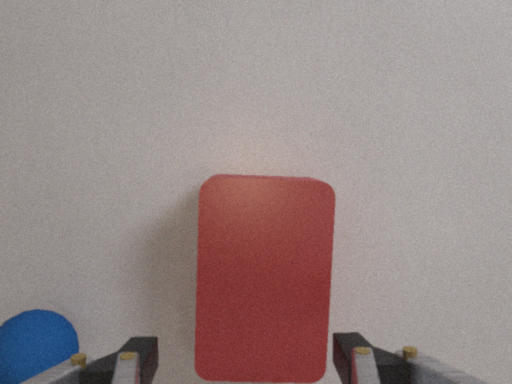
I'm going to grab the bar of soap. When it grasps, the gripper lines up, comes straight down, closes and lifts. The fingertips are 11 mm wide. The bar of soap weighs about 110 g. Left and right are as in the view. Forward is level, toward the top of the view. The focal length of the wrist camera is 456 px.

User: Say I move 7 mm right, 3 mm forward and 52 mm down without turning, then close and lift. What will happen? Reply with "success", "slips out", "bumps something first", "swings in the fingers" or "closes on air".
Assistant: success
